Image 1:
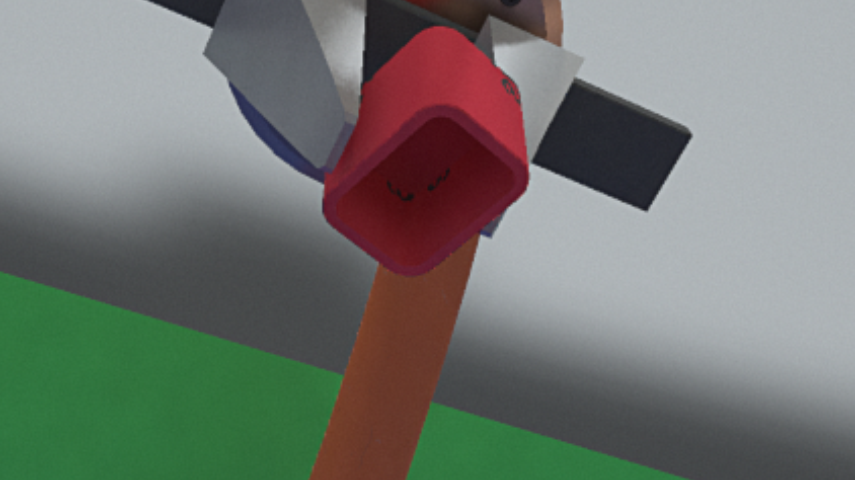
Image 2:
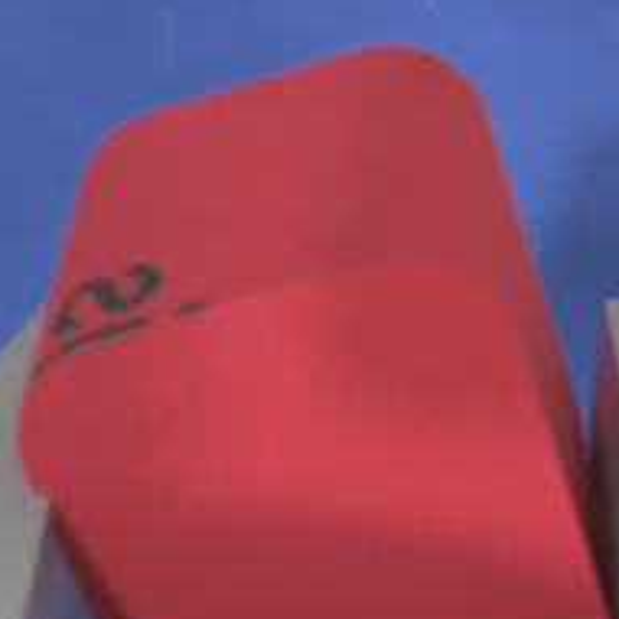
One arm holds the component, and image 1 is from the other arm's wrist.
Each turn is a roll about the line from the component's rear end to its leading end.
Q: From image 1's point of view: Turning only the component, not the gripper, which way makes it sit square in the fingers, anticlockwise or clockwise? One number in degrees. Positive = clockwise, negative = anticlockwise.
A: -17.9
